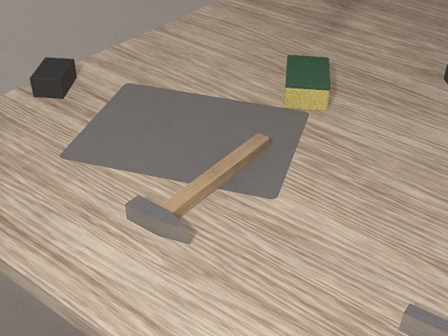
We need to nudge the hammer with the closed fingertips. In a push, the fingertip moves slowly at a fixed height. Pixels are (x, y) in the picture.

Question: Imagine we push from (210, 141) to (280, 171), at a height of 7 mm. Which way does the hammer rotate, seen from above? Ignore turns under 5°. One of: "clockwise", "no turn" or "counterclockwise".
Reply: clockwise
